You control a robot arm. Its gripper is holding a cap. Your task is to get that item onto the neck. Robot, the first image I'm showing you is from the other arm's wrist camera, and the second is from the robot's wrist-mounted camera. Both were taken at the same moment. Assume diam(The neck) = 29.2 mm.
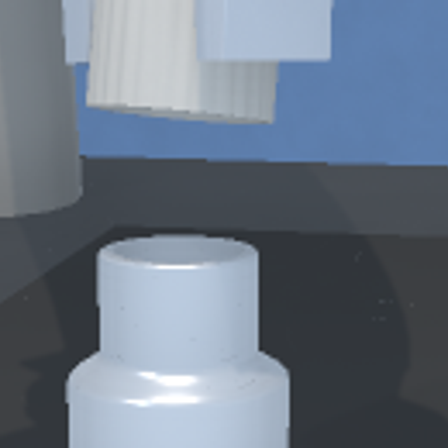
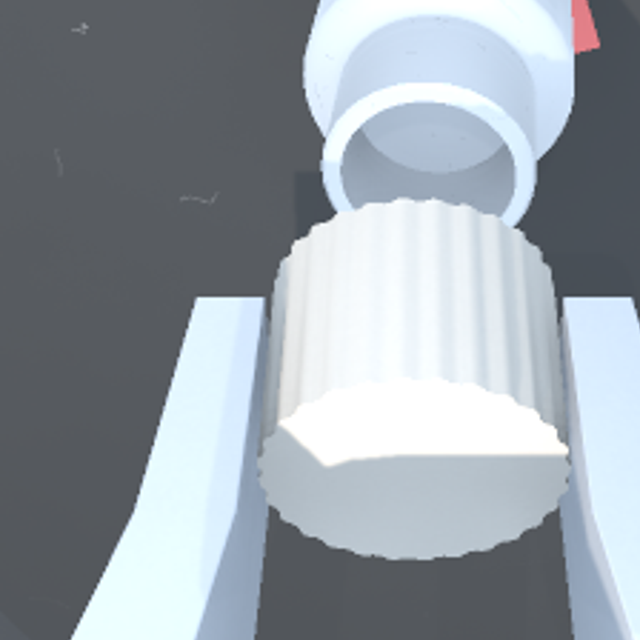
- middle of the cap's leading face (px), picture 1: (180, 115)
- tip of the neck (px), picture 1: (179, 249)
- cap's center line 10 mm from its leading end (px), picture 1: (184, 59)
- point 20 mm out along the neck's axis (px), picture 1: (178, 141)
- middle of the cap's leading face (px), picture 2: (414, 296)
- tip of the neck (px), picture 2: (427, 176)
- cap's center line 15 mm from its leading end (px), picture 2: (414, 399)
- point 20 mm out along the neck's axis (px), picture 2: (417, 269)
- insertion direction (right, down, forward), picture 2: [0.07, -0.51, 0.86]
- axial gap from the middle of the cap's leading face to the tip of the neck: 24.8 mm
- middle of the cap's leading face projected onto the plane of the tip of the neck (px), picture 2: (427, 177)
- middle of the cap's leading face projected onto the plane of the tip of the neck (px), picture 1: (180, 249)
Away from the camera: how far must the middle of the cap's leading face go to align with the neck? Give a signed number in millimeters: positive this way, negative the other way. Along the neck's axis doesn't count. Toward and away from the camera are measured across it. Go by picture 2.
-0.3
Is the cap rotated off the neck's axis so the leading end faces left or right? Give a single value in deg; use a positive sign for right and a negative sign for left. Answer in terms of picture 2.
-5
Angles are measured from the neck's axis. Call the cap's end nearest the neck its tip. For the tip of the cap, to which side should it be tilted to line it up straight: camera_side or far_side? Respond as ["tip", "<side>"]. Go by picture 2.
["tip", "far_side"]
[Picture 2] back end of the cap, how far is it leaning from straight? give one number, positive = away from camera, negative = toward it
+9°
